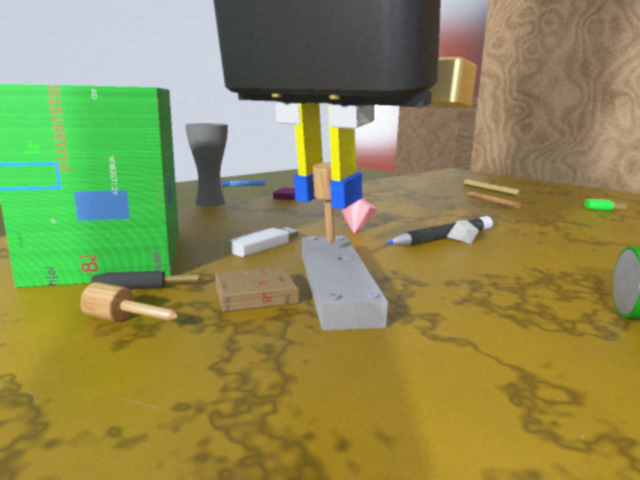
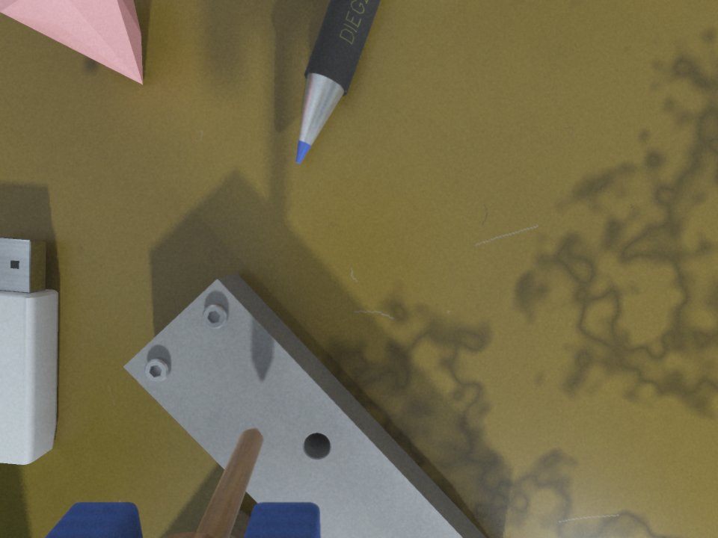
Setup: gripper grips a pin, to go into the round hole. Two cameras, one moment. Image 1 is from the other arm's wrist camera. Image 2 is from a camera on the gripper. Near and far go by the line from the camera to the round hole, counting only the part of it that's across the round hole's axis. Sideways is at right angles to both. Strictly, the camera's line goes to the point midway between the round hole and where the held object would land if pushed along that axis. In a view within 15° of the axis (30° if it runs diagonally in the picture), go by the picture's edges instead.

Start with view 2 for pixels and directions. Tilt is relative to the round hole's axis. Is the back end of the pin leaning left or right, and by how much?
Right, 4°
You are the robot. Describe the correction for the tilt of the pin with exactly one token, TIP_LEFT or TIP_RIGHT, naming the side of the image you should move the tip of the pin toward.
TIP_RIGHT
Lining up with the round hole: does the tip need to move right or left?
right
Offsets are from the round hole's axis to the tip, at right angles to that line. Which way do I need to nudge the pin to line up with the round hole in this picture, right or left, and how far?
Right, 13.2 mm
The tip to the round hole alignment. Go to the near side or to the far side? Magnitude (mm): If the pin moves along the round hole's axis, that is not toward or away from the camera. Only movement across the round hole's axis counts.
1.5 mm to the far side
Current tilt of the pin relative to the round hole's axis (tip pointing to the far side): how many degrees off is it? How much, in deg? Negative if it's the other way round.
-8
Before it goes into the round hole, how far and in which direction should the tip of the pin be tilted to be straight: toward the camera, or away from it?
8° away from the camera
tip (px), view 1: (331, 243)
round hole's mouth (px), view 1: (343, 258)
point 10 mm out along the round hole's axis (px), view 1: (343, 240)
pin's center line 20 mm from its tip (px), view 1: (329, 210)
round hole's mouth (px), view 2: (317, 446)
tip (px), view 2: (255, 430)
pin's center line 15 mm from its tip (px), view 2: (231, 490)
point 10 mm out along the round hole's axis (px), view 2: (310, 475)
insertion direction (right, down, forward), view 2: [0.01, -0.09, 1.00]
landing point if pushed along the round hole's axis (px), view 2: (261, 419)
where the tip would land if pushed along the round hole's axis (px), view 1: (330, 251)
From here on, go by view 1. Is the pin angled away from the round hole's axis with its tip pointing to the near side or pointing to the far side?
far side
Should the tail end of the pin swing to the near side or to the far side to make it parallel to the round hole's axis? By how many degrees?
8 deg to the far side
